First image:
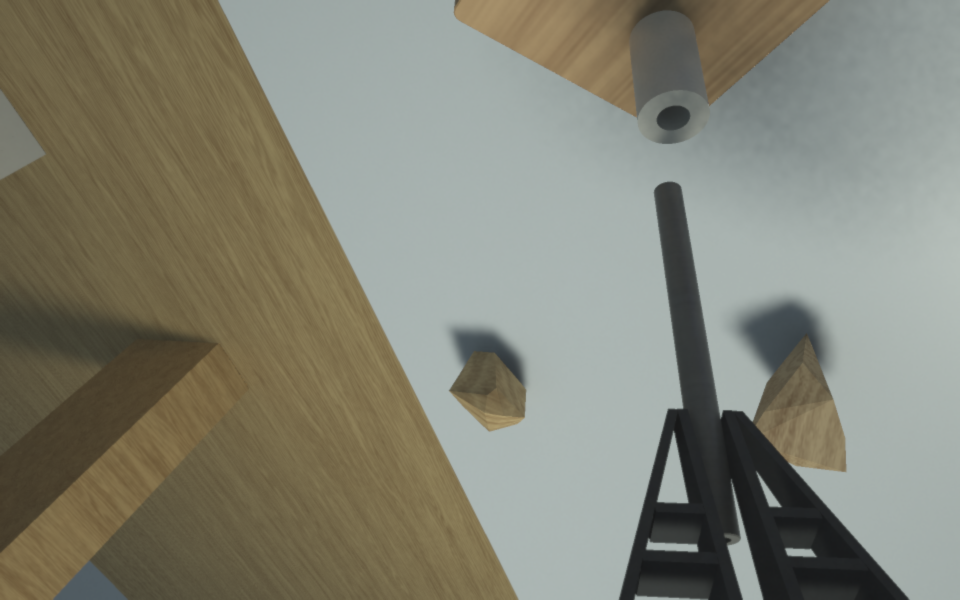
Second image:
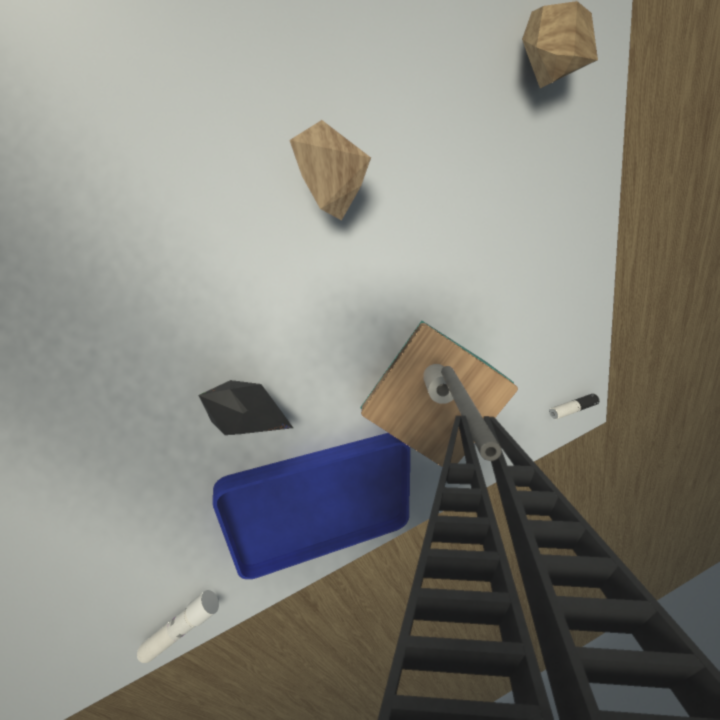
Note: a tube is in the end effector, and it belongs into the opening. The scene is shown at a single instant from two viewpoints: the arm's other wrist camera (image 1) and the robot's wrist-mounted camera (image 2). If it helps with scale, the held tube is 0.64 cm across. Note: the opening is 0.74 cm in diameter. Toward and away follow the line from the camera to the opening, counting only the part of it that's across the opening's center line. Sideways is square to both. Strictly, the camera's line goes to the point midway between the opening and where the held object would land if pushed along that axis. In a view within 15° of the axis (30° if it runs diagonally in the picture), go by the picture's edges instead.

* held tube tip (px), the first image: (667, 191)
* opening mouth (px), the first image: (673, 118)
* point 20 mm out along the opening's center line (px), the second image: (449, 402)
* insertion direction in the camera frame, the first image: [0.05, -0.83, 0.55]
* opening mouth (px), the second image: (443, 390)
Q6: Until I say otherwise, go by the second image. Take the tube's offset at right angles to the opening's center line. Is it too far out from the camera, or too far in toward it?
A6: Too far in toward the camera, 11 mm.
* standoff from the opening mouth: 10 mm
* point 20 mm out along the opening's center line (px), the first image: (683, 184)
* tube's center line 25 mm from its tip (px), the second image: (456, 388)
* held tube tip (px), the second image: (447, 371)
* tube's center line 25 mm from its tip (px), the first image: (680, 276)
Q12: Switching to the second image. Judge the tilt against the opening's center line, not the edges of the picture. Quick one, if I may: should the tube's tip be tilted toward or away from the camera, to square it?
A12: Away
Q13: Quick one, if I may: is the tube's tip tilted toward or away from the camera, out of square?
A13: Toward
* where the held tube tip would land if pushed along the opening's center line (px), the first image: (663, 160)
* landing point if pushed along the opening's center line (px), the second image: (444, 366)
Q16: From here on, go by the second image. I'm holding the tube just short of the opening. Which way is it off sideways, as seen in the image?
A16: Right.
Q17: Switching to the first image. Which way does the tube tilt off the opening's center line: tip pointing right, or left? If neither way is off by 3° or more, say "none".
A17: none
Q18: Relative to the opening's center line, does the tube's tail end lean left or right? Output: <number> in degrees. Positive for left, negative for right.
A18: -0.9
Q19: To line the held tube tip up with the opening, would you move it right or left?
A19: right
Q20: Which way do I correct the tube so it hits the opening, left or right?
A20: right
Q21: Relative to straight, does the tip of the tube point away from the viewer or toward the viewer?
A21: away
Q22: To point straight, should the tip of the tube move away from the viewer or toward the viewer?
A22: toward
